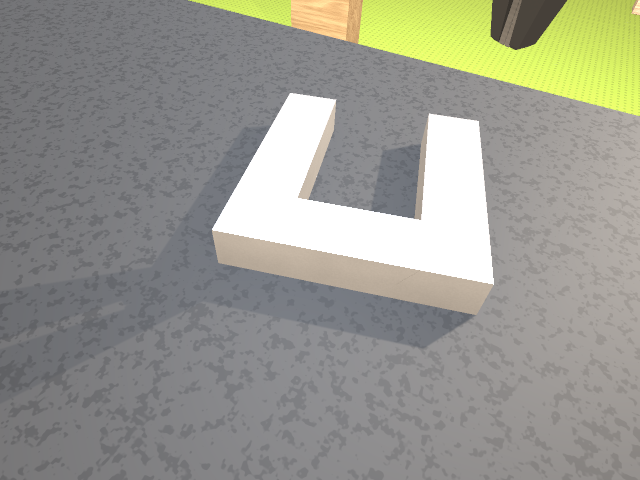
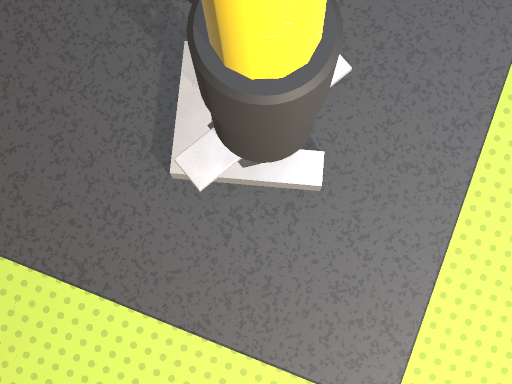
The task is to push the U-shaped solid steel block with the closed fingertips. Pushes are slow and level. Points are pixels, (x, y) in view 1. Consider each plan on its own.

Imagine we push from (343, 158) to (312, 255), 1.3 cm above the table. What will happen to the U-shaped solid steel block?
It slides, and turns counterclockwise by about 10° (seen from above).

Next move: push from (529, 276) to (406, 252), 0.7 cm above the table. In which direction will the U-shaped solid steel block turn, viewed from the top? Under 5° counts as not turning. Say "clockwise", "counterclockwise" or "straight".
clockwise

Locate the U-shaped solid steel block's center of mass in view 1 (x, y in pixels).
(363, 193)

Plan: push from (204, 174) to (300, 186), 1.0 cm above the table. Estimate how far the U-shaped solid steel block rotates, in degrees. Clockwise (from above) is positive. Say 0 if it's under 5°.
0

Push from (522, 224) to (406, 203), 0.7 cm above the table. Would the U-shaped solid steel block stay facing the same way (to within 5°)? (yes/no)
yes

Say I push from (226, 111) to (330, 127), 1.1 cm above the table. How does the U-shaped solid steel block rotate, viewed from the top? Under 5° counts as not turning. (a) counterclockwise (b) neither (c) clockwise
c

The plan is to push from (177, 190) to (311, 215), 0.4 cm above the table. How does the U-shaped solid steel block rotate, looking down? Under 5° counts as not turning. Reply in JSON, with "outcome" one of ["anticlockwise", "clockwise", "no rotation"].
{"outcome": "anticlockwise"}

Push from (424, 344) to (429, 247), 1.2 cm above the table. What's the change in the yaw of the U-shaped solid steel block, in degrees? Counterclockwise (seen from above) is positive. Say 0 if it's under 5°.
13

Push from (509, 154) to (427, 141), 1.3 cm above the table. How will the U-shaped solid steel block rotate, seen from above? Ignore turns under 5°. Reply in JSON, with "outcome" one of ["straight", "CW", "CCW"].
{"outcome": "CCW"}

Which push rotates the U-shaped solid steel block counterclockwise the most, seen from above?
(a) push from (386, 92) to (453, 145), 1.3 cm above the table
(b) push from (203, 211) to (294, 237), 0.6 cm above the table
(b)
